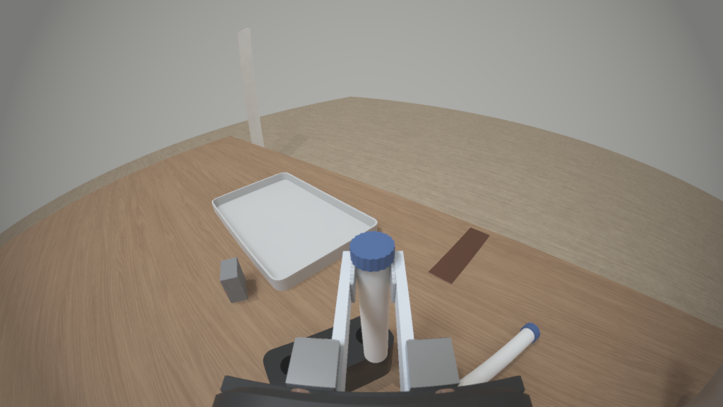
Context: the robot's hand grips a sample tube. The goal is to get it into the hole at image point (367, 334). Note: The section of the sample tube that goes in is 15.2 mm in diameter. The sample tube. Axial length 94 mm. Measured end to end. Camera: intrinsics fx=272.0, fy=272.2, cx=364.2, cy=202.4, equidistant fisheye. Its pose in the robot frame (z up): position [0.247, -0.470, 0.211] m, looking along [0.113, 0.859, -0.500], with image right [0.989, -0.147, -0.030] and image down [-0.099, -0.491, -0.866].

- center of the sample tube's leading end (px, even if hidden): (375, 353)
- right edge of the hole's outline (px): (379, 334)
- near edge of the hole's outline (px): (367, 344)
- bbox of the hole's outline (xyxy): [355, 325, 379, 344]
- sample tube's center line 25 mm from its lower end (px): (375, 334)
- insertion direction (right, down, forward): [0.03, 0.87, 0.50]
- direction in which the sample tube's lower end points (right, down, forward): [0.05, 0.86, 0.50]
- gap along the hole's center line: 0 mm
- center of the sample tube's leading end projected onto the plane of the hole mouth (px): (375, 353)
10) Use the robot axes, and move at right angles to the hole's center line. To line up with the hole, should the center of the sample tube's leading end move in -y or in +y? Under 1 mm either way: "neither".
+y
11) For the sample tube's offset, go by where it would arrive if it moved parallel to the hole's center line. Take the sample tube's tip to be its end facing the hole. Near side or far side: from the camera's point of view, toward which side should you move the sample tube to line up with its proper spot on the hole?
Far side
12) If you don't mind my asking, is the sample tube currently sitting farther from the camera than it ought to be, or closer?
closer
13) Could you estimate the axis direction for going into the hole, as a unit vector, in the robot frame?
[0.00, 0.00, -1.00]
